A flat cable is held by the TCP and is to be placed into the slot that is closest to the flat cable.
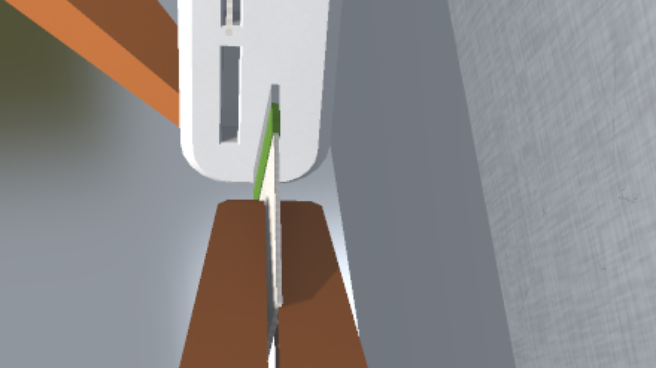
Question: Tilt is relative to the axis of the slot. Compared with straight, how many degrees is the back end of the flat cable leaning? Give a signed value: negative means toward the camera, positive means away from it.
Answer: +2°
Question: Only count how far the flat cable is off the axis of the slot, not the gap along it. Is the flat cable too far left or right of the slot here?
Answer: right
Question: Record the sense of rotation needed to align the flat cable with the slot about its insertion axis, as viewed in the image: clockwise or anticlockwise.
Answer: anticlockwise
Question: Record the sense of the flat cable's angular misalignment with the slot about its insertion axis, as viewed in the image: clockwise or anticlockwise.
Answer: clockwise
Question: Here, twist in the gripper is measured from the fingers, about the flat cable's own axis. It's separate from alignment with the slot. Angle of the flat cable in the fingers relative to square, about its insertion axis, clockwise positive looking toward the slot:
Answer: +7°
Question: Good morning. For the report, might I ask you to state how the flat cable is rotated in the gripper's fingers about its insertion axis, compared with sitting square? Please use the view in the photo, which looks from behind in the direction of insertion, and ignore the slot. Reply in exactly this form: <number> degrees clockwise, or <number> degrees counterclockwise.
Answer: 7 degrees clockwise
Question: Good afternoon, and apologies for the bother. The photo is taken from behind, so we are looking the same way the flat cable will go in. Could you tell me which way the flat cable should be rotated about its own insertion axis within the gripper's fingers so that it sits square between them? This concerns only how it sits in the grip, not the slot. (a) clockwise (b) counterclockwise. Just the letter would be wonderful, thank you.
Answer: b
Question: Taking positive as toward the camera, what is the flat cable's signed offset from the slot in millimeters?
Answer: +1.5 mm
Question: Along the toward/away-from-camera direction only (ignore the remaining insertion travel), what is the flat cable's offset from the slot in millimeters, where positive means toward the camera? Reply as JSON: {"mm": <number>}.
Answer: {"mm": 1.5}
